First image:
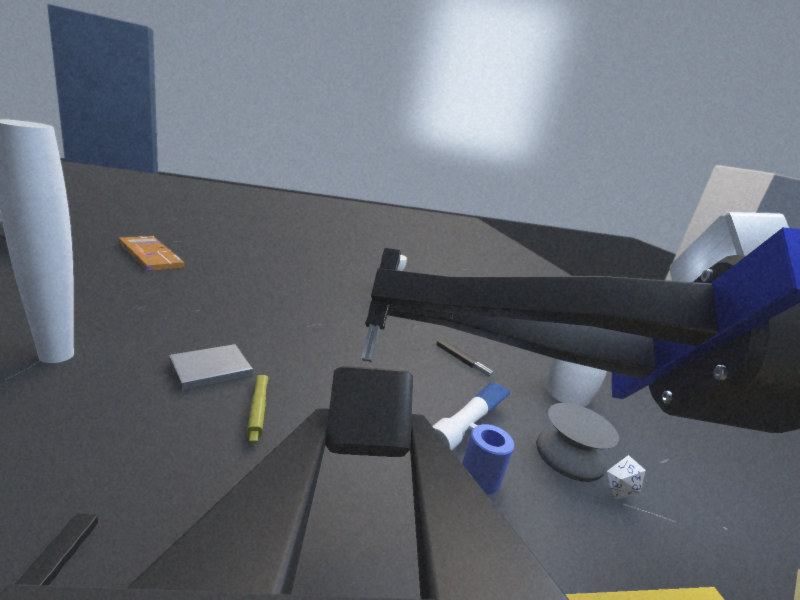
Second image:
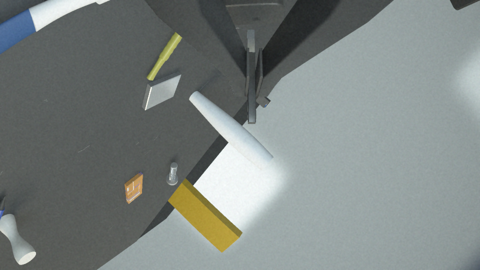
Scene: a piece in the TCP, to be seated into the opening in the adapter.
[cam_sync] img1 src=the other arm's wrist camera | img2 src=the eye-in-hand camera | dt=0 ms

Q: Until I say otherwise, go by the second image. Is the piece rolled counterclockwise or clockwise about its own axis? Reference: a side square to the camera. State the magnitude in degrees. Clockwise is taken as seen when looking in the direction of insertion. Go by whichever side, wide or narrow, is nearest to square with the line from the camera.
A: Can't tell exactly from this view: probably between 26 deg clockwise and 42 deg counterclockwise. A closer look or another angle would help.
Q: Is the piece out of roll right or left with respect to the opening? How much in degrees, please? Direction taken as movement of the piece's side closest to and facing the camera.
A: Unclear from this view: somewhere between 17 deg left and 18 deg right. I'd look again from closer, or from another side.
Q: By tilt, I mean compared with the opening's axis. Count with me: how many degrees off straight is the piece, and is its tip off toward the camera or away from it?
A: 8 degrees, away from the camera.
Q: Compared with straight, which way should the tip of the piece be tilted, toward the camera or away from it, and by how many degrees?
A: Toward the camera, 8°
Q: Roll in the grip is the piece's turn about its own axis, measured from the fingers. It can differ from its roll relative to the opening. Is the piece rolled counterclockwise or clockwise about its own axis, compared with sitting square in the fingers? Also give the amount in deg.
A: Unclear from this view: probably between 18 deg clockwise and 17 deg counterclockwise. A closer look or another angle would help.
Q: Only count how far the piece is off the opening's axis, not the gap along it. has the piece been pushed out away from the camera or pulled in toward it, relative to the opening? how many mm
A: pulled in toward the camera, 2 mm
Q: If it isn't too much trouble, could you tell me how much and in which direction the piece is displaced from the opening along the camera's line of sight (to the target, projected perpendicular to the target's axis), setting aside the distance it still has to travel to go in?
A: 2 mm toward the camera
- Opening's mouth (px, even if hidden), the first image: [359, 378]
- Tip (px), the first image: [366, 360]
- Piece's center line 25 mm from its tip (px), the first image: [380, 302]
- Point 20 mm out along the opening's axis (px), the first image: [364, 327]
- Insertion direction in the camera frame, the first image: [-0.05, 0.90, -0.43]
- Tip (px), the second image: [250, 31]
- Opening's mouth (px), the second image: [256, 19]
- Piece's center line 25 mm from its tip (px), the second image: [251, 74]
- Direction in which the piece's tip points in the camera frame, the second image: [0.00, -0.99, 0.12]
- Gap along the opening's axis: 8 mm
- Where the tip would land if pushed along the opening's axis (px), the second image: [250, 17]
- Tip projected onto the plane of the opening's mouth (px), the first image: [365, 380]
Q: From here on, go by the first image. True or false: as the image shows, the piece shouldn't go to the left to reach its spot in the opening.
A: False
